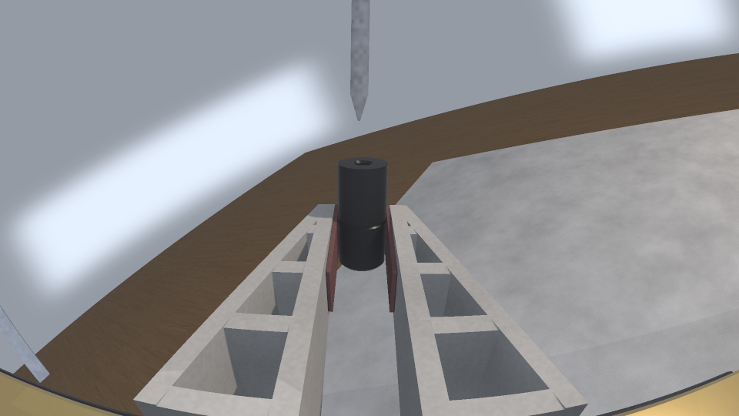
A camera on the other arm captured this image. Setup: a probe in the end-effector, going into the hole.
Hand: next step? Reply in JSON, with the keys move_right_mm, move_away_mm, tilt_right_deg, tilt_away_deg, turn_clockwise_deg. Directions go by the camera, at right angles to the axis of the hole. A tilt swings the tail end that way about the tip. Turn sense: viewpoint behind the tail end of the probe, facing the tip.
{"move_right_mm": 0.7, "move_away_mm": 33.1, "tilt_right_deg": 0, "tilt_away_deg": 0, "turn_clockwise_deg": 0}
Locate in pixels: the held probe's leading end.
(358, 120)
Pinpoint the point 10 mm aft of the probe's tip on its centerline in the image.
(360, 38)
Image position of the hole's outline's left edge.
(354, 162)
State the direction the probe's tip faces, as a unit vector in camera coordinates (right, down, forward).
[-0.02, 0.94, 0.35]
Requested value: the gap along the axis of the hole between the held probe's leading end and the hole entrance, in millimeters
13.4 mm
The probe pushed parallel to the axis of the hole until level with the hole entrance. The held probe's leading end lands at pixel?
(358, 223)
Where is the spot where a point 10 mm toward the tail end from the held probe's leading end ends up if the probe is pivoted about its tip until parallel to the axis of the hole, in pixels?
(360, 38)
